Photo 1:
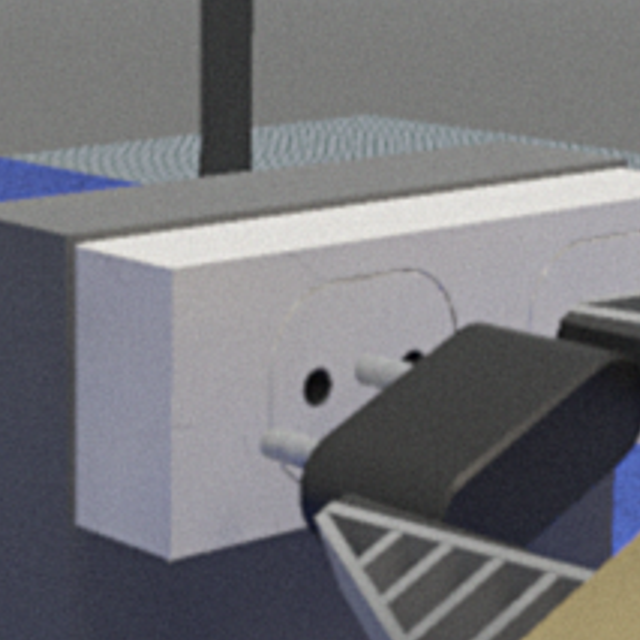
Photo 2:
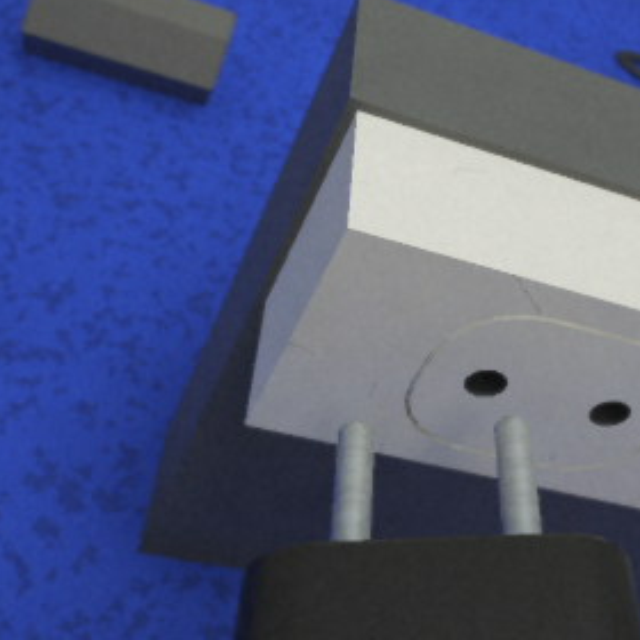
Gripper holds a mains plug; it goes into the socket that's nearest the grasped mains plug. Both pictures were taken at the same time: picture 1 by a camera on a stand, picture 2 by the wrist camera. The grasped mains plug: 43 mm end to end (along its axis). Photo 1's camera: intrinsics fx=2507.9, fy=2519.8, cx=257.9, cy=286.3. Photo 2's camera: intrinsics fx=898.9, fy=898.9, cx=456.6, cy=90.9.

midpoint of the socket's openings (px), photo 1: (366, 377)
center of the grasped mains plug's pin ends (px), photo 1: (316, 404)
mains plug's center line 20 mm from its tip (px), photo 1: (418, 433)
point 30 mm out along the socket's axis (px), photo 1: (517, 417)
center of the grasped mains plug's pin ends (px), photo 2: (434, 426)
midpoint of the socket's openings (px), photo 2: (549, 399)
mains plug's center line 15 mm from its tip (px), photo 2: (436, 549)
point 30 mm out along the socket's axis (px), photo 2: (582, 639)
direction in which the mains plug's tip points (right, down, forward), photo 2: [-0.04, -0.60, 0.80]
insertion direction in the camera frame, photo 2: [-0.04, -0.60, 0.80]
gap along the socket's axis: 8 mm
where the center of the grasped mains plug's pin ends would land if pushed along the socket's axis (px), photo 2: (433, 369)
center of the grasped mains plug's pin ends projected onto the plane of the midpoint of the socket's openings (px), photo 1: (277, 393)
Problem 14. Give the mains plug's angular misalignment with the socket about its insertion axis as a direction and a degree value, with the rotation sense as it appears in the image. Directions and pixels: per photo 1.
anticlockwise 24 deg
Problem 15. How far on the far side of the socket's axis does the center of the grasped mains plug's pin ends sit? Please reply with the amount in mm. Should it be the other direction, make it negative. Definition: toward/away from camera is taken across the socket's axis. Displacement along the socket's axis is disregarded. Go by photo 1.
-16
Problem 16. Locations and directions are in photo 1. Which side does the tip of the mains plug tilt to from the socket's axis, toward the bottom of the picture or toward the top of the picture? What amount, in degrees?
0 deg
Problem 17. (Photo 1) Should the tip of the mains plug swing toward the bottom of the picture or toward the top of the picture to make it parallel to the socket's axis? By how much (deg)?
0 deg
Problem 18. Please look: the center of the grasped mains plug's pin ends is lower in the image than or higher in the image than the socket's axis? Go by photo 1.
lower
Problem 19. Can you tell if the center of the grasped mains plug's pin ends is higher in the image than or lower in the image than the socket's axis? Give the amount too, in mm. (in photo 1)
6 mm lower
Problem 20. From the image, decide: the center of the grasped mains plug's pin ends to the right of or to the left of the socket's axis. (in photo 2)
left
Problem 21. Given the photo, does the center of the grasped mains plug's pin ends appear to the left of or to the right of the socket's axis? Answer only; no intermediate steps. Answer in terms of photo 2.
left
